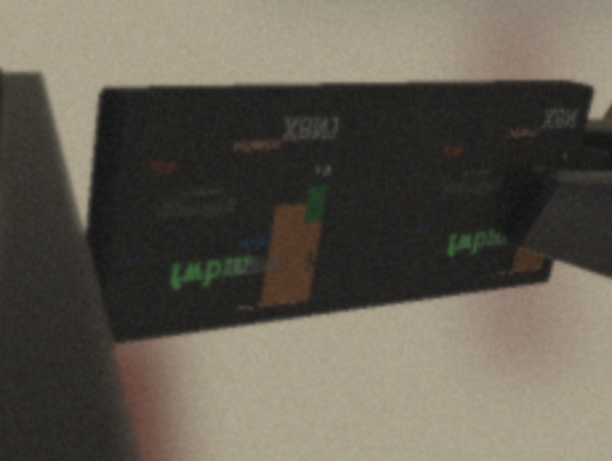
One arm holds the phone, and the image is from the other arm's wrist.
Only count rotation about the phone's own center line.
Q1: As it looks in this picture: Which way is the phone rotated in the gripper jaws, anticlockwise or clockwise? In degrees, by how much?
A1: anticlockwise, 15.4 degrees

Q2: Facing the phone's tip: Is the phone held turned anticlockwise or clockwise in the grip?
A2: anticlockwise

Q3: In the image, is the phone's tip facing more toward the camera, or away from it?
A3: toward
